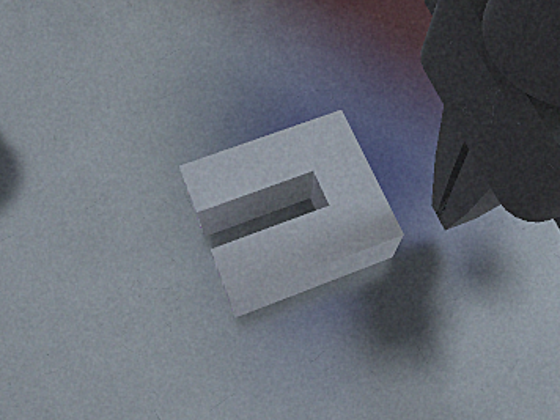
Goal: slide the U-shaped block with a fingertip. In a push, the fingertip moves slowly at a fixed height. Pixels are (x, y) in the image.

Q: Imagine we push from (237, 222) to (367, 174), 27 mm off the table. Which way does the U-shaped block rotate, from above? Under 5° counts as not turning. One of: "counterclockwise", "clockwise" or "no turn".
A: no turn

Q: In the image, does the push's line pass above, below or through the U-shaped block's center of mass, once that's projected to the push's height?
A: Through it

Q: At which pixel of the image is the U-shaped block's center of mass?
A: (294, 210)

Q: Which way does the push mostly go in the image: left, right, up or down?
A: right
